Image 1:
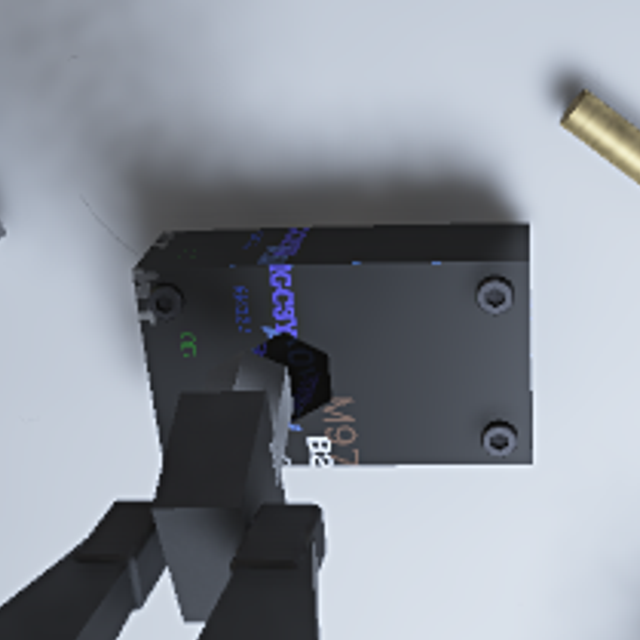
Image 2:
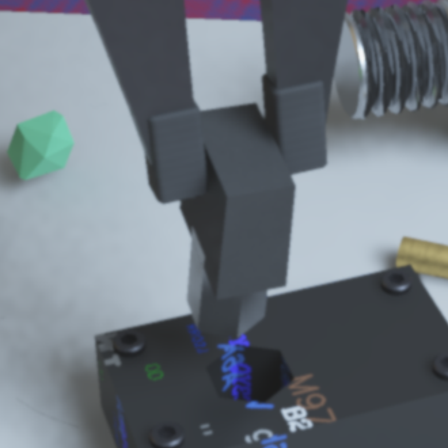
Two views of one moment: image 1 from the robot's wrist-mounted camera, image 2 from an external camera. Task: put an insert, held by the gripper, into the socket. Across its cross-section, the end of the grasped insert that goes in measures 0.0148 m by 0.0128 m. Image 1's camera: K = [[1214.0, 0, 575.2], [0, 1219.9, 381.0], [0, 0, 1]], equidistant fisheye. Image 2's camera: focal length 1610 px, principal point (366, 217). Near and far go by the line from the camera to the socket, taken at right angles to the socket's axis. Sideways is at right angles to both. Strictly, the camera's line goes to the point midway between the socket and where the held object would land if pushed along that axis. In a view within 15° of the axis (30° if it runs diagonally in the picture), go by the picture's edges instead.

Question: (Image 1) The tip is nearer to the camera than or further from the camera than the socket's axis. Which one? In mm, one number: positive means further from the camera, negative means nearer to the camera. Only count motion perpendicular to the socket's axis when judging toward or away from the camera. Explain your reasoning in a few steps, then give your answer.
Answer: Image 1: tip at (251, 386), socket at (287, 377)
Image 2: tip at (225, 311), socket at (249, 373)
Let g be the gap along the axis, d the offset away from image 1's camera, and s the offset to the right in image 1
s ≈ -4.9 mm
In image 1 it looks 3.4 mm out along the axis: 0.48 g + 0.88 d + 0.02 s = 3.4
In image 2 it looks 11.6 mm out along the axis: 0.73 g - 0.67 d - 0.12 s = 11.6
Solving: g = 12.5 mm, d = -2.8 mm
Final answer: -2.8
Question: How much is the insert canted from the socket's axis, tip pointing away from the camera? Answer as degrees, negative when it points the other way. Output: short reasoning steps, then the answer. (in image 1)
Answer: If it were straight, the insert would be seen about 30° from end-on
It's seen about 37° from end-on
Its back end leans 37 - 30 = 7° further from the camera, so its tip points nearer to the camera
Final answer: -7
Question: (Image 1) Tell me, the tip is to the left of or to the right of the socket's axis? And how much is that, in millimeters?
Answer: left, 4.9 mm
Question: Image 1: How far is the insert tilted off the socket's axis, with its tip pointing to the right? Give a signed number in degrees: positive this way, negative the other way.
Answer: -6
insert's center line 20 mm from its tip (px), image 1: (232, 466)
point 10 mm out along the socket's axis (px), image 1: (276, 405)
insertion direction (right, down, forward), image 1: [-0.03, -0.44, 0.90]
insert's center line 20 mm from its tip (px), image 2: (233, 236)
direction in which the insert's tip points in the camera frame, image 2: [-0.13, 0.70, 0.70]
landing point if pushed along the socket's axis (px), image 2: (226, 360)
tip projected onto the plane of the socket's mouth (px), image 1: (266, 352)
